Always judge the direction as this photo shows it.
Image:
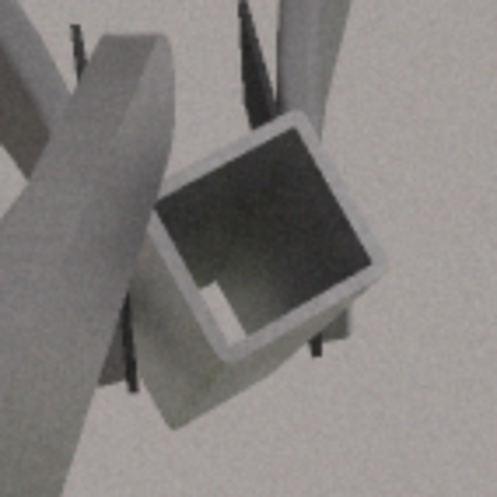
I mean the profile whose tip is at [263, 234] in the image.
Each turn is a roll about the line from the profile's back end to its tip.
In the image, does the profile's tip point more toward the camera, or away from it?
Toward
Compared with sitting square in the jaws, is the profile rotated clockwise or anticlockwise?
Anticlockwise
